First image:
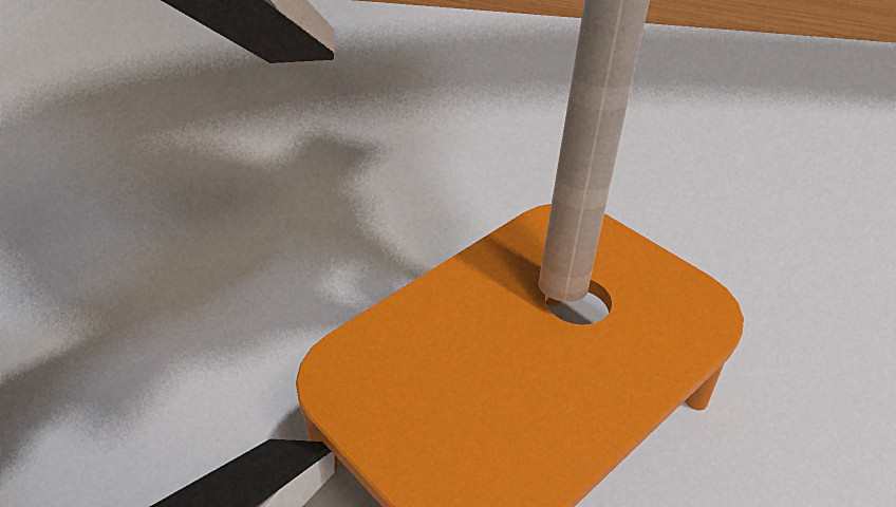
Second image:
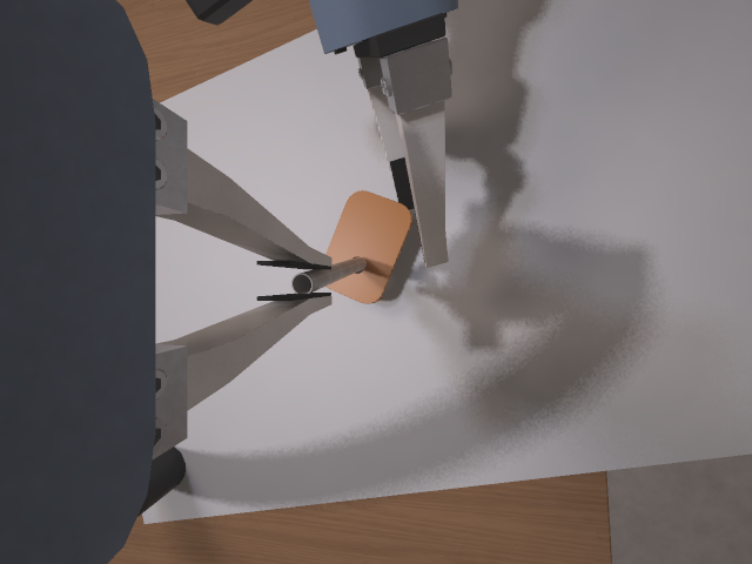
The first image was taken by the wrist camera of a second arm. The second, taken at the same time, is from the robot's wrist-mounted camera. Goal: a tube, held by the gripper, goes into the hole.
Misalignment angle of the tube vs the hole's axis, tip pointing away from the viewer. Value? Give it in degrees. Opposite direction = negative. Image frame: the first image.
-9
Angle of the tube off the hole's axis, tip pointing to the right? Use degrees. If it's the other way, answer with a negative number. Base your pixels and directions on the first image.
-1
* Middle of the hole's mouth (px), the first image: (578, 299)
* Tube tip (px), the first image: (563, 286)
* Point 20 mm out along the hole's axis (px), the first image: (591, 222)
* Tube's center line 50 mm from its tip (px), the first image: (610, 33)
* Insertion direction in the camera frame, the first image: [0.00, 0.74, 0.67]
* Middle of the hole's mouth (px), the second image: (357, 265)
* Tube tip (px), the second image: (360, 263)
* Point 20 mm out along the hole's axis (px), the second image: (349, 263)
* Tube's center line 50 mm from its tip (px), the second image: (339, 271)
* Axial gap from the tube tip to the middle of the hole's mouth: 3.5 mm
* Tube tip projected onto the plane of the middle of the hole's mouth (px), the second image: (361, 263)
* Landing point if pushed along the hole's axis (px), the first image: (561, 298)
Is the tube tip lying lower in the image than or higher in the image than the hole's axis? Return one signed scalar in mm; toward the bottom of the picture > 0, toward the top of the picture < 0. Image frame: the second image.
-1.8
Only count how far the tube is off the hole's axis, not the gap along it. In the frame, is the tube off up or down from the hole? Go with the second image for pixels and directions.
up
